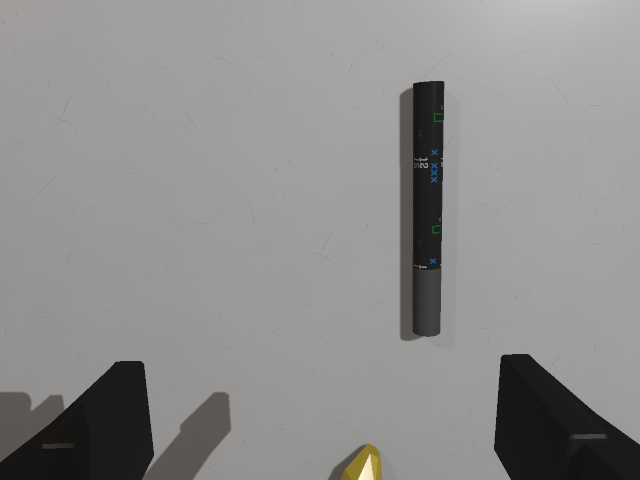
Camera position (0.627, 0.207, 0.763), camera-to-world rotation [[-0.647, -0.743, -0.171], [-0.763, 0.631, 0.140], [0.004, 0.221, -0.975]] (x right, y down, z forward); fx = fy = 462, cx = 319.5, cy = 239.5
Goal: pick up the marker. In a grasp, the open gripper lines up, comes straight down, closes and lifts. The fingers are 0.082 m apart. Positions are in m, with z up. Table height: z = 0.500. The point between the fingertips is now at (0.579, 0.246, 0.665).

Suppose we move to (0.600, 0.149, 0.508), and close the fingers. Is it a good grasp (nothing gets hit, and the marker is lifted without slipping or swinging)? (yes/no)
yes

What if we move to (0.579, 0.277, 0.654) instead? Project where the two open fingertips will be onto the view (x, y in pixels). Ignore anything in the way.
(84, 451) and (388, 445)

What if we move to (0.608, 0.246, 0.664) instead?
(60, 321) and (421, 314)

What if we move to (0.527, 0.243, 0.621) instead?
(308, 431) and (544, 427)

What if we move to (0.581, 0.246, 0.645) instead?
(169, 362) and (464, 357)

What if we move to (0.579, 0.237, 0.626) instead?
(216, 319) and (475, 315)

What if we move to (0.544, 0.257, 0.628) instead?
(239, 435) and (488, 431)

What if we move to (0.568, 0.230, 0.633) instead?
(248, 341) and (520, 336)
